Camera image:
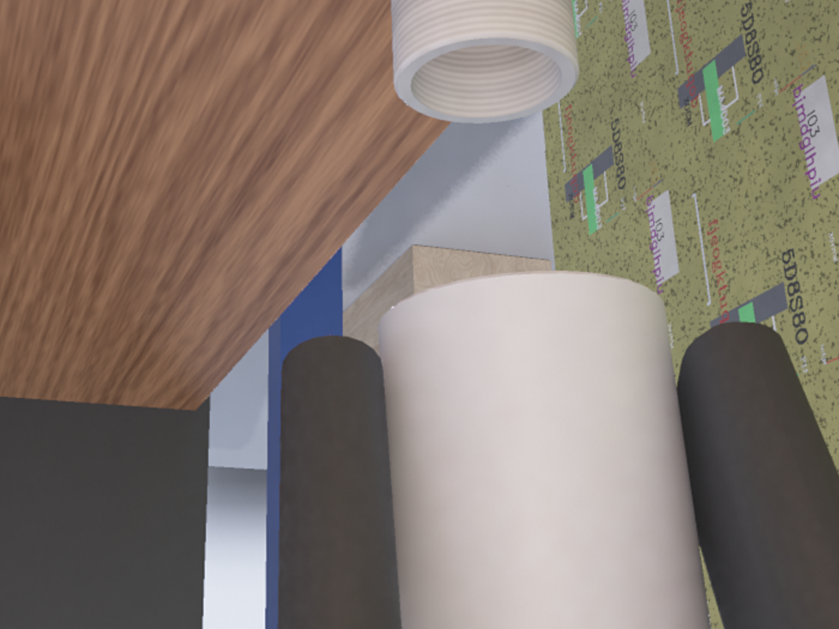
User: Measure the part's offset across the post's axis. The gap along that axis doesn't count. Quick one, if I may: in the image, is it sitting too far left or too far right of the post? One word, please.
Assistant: right
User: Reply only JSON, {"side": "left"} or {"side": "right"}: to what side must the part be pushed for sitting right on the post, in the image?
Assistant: {"side": "left"}
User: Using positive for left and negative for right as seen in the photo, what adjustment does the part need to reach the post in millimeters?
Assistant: +1.3 mm
